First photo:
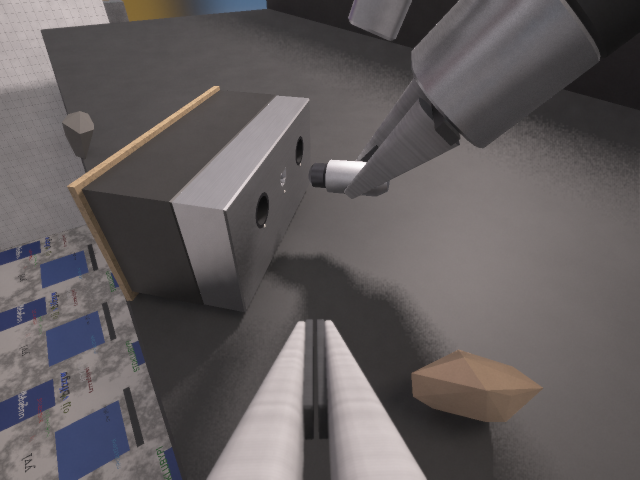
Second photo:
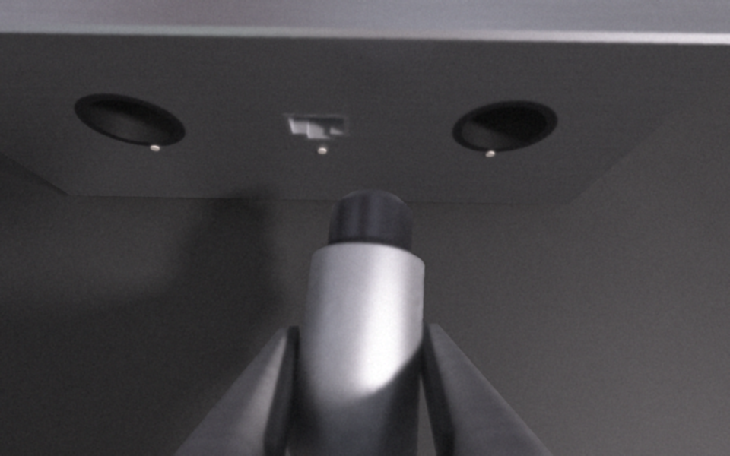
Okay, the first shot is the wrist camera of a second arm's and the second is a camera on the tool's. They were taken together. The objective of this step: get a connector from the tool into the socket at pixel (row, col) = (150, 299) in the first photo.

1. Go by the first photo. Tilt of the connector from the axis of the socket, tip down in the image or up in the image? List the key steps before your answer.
Tip at x=311, y=174
20 mm back along its center line: x=338, y=176
If it were straight, that would be at x=338, y=178
The difference has a component of 1.2 px up in the image
At about 1.43 px/mm, that's 1.2 / 1.43 = 0.8 mm
Its back end leans asin(0.8 / 20) = 2° that way, so its tip points down in the image
Answer: Down
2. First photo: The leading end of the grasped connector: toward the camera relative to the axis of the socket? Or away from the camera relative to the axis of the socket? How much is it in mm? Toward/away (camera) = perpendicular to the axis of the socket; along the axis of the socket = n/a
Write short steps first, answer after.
The first photo: tip at x=311, y=174, socket at x=299, y=150
The second photo: tip at x=373, y=202, socket at x=503, y=128
Let g be the gap along the axis, d the offset away from the first photo's camera, and s the offset downward in the first photo
s ≈ 16.4 mm
In the first photo it looks 10.0 mm out along the axis: 0.97 g + 0.26 d - 0.01 s = 10.0
In the second photo it looks -28.1 mm across the axis (right is positive): 0.69 d - 0.73 s = -28.1
Solving: g = 16.7 mm, d = -23.4 mm
Answer: 23.4 mm toward
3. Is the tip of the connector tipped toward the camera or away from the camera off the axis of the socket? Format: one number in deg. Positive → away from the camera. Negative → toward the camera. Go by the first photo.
6
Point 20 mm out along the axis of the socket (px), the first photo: x=324, y=153
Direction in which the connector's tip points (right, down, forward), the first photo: [-0.95, -0.12, 0.28]
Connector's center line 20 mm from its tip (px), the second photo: x=365, y=292
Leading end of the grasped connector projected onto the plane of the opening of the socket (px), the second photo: x=374, y=133
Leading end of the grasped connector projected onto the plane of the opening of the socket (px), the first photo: x=288, y=172
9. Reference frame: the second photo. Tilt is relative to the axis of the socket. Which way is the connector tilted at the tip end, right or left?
Right
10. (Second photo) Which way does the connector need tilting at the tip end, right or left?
Left
